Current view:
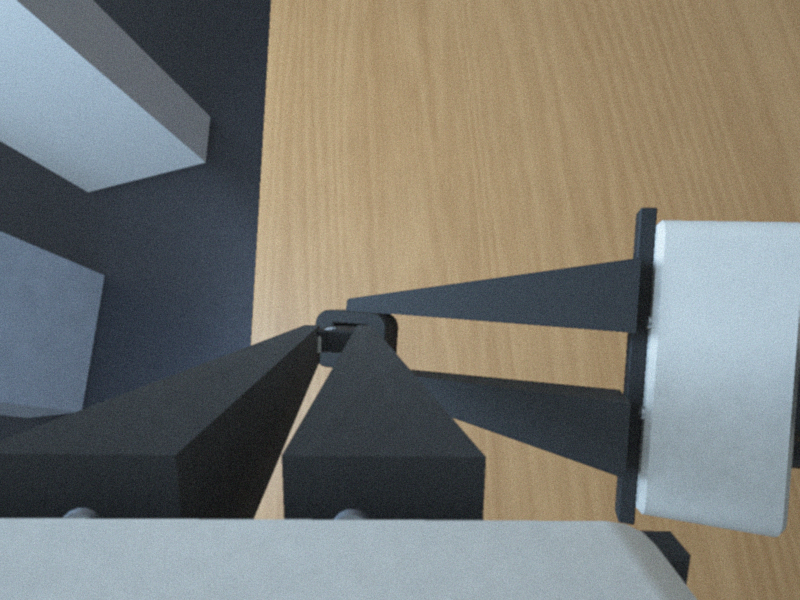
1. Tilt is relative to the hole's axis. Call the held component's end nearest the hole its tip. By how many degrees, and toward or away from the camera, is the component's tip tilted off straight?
16 degrees, away from the camera.

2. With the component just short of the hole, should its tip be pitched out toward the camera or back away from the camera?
Out toward the camera

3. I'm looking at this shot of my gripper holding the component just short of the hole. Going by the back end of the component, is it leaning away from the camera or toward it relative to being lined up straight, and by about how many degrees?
Toward the camera, 16°

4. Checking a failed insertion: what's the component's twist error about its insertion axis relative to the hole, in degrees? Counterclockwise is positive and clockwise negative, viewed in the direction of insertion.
3°

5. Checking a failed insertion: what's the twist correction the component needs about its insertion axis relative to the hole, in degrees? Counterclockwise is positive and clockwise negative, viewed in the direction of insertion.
-3°

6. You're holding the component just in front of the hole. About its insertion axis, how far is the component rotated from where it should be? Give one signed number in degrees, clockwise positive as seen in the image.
-3°

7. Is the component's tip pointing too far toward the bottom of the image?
No

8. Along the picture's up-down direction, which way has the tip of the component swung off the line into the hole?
Upward

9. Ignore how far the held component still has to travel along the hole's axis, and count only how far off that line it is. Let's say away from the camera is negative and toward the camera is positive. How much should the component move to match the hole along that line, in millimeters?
-1.9 mm

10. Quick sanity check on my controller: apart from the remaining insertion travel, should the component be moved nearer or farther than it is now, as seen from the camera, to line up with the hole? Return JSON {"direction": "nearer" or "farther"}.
{"direction": "farther"}
